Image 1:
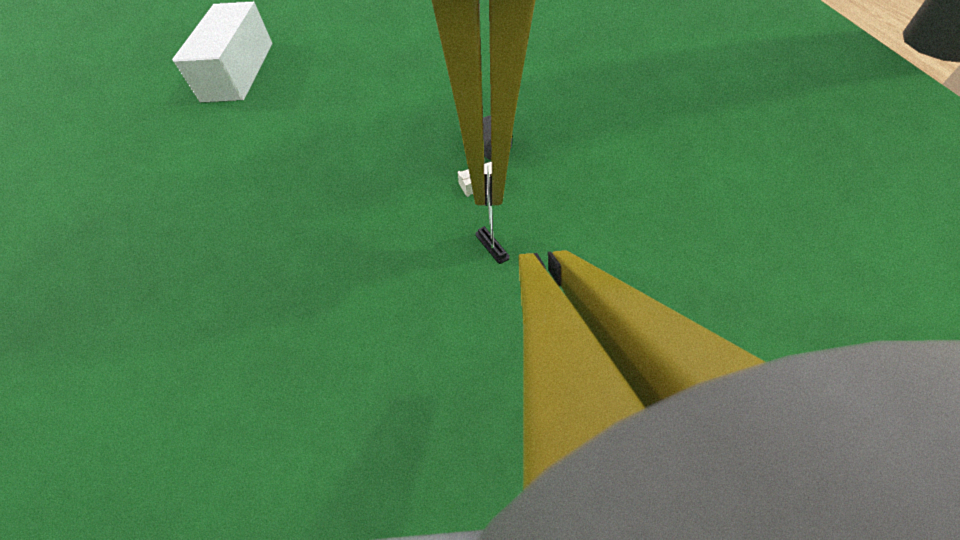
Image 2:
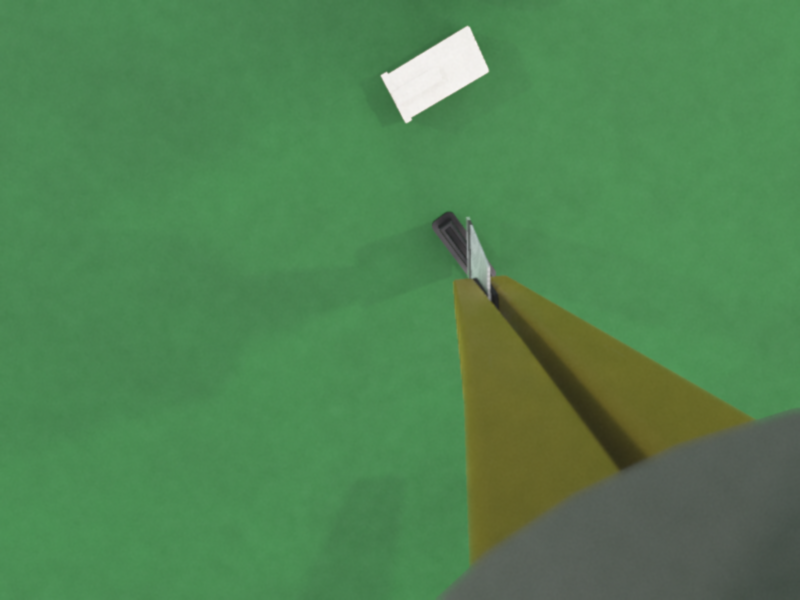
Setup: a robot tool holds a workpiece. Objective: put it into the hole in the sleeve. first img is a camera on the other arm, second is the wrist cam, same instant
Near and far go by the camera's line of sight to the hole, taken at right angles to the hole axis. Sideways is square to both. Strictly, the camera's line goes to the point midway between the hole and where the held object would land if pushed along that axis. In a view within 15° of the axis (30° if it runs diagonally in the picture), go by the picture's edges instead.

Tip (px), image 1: [492, 234]
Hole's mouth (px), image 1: [492, 240]
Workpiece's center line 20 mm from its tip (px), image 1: [490, 213]
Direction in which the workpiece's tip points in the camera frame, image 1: [0.08, 0.56, 0.83]
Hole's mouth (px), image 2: [466, 254]
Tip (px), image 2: [468, 248]
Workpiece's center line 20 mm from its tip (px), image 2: [475, 269]
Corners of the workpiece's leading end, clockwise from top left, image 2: [466, 216], [469, 216], [470, 278], [467, 279]
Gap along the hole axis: 2.4 mm
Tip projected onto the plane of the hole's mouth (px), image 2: [467, 246]
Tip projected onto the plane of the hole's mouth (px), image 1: [492, 236]
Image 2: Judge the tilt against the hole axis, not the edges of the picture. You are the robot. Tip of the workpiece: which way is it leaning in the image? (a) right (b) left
a
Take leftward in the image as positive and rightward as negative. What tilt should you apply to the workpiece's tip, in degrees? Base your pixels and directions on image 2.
2.7°
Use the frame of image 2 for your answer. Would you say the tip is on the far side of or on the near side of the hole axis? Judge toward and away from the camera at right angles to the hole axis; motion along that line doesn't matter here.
Near side
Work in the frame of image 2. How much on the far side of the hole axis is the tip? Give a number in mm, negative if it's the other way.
-2.6
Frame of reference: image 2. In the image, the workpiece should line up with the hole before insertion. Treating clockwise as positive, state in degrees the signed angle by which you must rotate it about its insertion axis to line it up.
-32.7°
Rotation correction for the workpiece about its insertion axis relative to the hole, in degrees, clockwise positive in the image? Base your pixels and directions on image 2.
-32.7
